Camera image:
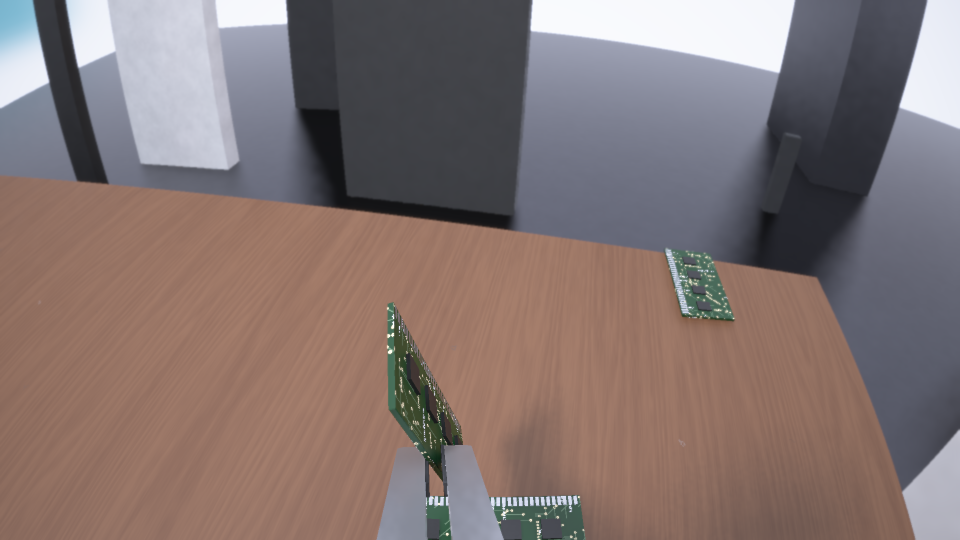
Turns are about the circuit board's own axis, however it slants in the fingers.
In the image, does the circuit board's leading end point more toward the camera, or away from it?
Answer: Away

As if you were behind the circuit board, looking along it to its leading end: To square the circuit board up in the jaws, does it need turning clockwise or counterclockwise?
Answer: Clockwise

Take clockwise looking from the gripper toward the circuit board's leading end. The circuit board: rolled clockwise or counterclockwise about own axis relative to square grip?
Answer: Counterclockwise

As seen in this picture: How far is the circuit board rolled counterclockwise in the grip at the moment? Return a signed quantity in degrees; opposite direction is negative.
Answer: 16

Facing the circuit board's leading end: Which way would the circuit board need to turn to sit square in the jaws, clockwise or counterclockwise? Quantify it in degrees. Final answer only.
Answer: Counterclockwise, 16 degrees
